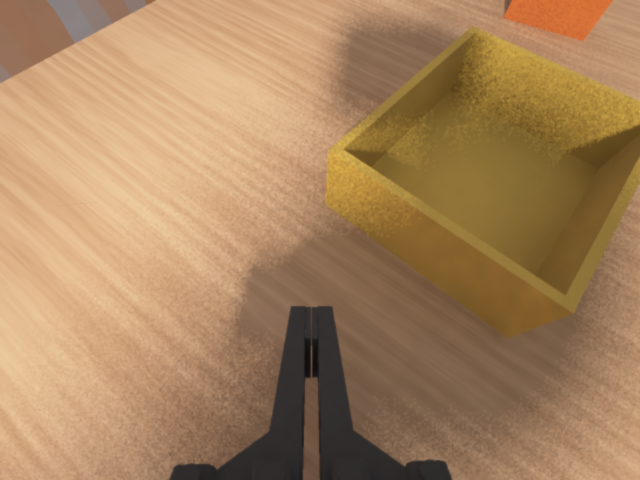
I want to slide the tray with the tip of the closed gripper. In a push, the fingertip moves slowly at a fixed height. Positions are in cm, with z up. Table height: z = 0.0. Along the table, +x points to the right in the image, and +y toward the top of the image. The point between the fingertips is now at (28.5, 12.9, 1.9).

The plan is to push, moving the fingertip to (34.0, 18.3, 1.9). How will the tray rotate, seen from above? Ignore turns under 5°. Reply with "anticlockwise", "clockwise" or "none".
none

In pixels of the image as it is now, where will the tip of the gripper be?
(441, 198)
